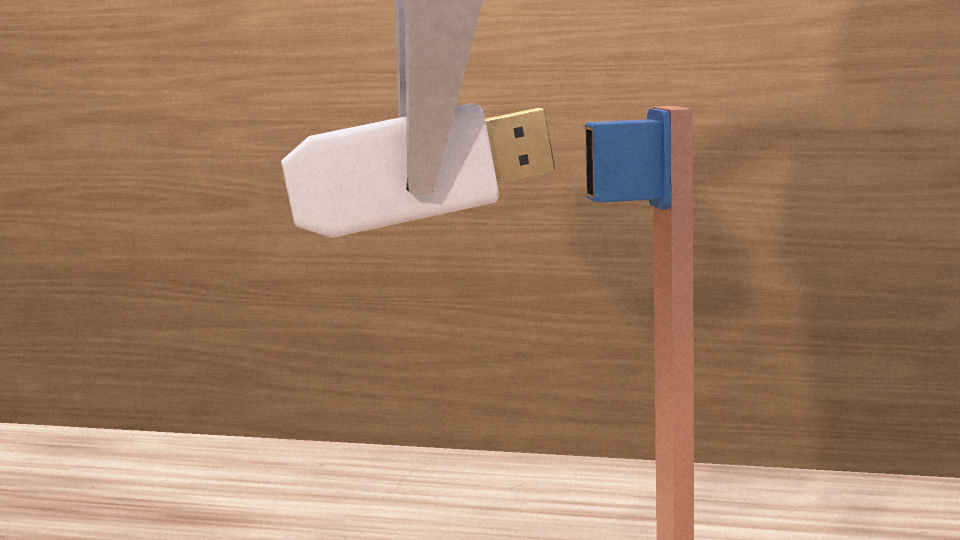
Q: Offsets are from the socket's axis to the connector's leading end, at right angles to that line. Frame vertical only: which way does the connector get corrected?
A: Toward the bottom
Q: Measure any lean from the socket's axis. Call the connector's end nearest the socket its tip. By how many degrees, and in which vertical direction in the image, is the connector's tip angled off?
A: 9° up
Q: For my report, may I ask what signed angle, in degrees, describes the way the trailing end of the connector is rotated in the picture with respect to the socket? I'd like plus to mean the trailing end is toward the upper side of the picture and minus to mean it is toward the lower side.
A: -9°
